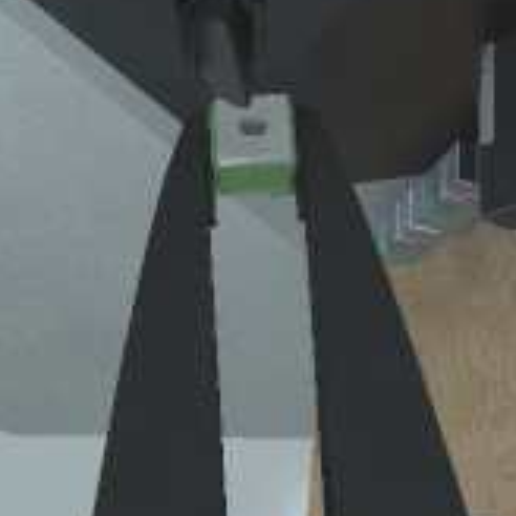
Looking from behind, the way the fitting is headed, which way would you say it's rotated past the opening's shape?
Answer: Clockwise.

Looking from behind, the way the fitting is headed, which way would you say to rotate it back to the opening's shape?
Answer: Counterclockwise.

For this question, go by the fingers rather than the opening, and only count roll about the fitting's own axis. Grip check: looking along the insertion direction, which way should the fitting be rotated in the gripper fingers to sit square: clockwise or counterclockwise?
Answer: Counterclockwise

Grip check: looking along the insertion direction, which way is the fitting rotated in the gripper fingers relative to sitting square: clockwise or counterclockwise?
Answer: Clockwise

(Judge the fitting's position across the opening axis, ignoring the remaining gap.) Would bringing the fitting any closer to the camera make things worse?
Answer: No

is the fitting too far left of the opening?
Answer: yes

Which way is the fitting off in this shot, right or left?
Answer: It's off to the left.

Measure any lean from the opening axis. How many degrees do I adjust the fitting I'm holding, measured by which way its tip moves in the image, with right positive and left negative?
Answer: -5.2°

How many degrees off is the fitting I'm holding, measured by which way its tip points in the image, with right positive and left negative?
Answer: 5.2°

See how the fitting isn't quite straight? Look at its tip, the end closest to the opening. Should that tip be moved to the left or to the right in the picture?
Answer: Left
